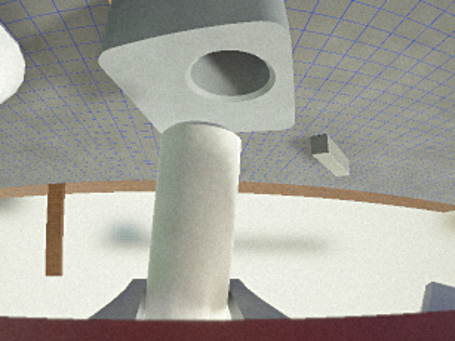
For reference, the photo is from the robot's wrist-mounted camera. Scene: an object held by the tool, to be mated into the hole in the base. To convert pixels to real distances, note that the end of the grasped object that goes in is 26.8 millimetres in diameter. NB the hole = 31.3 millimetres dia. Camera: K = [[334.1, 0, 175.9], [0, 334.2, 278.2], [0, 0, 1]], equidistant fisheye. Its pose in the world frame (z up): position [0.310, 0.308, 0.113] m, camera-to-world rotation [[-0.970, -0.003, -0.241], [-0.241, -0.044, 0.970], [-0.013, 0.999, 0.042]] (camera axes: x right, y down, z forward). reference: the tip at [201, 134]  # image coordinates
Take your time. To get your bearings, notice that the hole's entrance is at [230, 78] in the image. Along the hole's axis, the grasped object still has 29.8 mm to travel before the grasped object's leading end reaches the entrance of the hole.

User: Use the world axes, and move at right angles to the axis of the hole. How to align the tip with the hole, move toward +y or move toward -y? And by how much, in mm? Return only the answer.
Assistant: +y, 3.2 mm

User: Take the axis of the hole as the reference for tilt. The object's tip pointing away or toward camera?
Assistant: toward

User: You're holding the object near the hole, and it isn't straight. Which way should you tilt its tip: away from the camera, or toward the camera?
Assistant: away

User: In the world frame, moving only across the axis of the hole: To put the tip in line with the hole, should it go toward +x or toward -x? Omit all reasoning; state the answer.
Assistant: -x

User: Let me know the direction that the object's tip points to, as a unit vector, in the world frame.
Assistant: [-0.07, -0.04, -1.00]

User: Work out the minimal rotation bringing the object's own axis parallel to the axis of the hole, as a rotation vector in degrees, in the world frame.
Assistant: [7, -1, 0]

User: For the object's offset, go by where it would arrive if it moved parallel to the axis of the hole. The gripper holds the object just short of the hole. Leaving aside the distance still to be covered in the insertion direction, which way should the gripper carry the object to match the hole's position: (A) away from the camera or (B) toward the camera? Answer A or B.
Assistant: A

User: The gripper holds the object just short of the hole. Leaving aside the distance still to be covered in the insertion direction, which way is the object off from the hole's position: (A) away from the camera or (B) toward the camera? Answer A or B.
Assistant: B

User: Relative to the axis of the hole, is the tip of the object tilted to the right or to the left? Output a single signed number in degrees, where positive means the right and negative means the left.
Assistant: 4

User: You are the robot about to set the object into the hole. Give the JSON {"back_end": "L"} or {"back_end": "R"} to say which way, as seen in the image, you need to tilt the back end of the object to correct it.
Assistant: {"back_end": "R"}
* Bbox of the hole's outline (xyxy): [190, 53, 270, 99]
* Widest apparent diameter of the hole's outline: 80 px
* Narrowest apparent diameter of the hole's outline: 46 px
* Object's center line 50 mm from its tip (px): [188, 281]
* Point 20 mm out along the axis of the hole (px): [231, 120]
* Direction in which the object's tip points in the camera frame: [0.09, -0.99, -0.07]
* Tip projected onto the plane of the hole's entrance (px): [202, 67]
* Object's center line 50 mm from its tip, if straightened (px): [196, 282]
